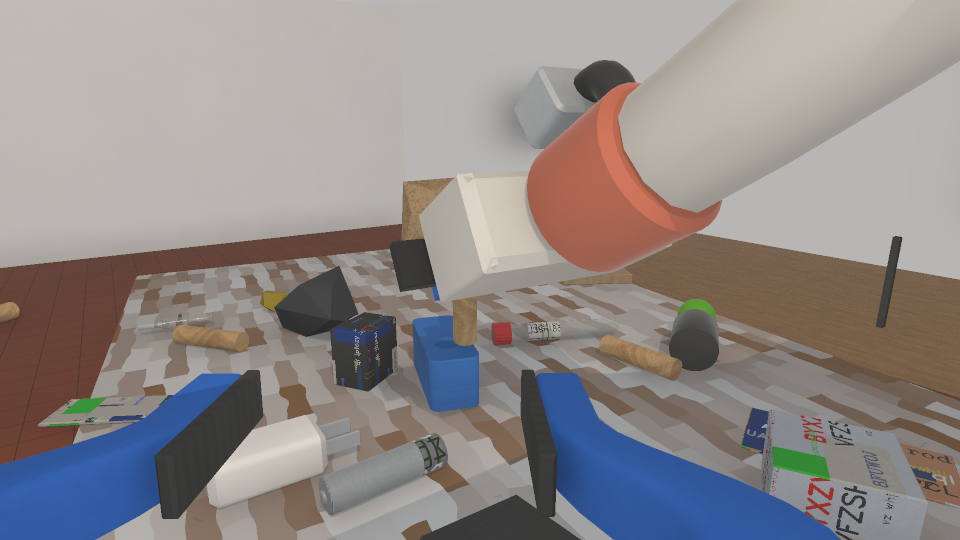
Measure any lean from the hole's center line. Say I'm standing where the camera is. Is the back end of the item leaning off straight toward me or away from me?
Toward
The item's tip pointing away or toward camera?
away
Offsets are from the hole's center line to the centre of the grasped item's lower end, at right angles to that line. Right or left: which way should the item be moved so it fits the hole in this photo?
left
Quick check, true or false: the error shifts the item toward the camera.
True
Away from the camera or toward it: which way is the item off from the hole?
toward
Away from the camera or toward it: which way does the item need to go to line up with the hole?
away
